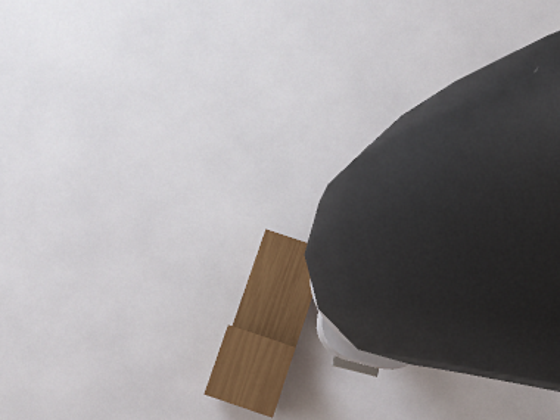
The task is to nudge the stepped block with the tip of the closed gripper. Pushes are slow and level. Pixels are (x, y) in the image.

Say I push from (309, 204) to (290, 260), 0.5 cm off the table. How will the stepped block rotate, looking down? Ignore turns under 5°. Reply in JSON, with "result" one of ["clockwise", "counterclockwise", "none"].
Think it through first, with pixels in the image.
In the image, it goes mostly down.
The center of mass is at (262, 340).
The push's line passes through the center of mass.
Pushing down, through the center of mass, slides it with almost no turn.
Answer: {"result": "none"}
